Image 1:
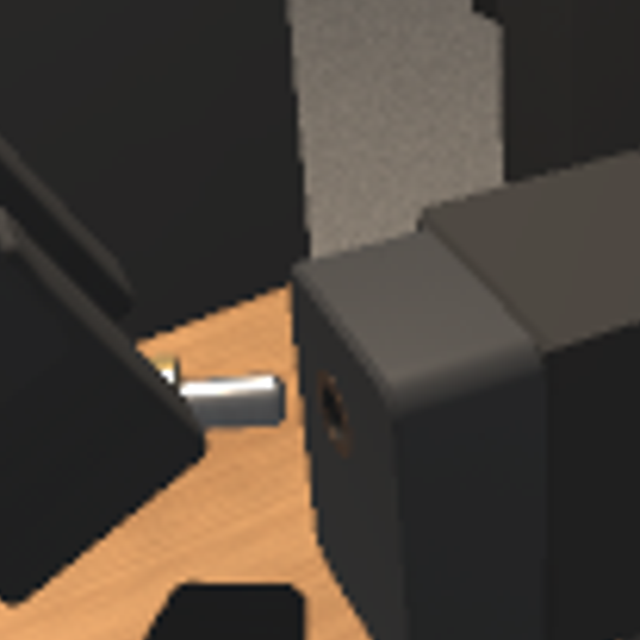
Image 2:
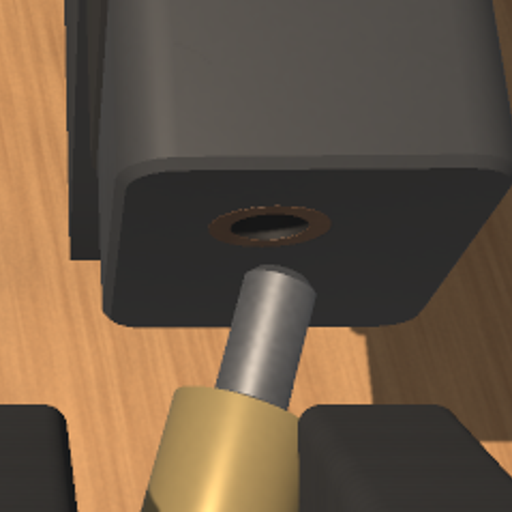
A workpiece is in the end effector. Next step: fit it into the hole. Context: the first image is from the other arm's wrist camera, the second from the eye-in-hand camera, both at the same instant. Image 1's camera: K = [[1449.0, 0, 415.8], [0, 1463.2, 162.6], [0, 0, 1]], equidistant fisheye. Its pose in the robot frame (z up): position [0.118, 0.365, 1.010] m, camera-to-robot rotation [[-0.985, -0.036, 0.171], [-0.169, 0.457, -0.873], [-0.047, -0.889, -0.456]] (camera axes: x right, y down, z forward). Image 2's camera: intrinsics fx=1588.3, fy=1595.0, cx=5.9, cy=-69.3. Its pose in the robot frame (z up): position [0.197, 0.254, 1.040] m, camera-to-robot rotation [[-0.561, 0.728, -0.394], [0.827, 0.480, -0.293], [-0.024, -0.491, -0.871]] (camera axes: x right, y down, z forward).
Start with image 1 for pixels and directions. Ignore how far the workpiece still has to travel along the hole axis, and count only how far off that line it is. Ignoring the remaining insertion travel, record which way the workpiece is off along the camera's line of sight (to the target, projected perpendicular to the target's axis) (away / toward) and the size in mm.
Toward, 2.5 mm

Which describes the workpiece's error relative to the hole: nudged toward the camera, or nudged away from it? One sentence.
It's nudged toward the camera.

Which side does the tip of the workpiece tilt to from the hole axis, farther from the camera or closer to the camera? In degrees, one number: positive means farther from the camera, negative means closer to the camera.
-15

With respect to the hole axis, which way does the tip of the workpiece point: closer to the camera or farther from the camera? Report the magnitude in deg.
closer, 15 degrees

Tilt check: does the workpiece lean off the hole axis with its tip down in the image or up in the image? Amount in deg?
down, 11 degrees

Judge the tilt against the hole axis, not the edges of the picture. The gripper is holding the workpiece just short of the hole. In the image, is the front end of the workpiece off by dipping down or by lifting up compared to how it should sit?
down

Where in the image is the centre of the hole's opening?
[333, 413]

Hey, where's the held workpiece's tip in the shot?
[285, 397]

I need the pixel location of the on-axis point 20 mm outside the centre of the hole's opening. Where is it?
[154, 466]

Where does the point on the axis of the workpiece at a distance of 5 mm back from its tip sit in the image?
[237, 402]

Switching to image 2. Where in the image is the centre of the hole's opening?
[269, 226]

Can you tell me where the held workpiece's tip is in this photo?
[282, 275]

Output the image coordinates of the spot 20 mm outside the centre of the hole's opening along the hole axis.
[291, 488]

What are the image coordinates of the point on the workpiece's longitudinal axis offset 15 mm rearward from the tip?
[232, 469]

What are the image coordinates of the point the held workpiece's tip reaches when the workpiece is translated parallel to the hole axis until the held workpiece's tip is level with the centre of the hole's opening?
[277, 210]

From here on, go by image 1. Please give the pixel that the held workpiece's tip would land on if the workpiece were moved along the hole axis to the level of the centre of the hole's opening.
[331, 384]
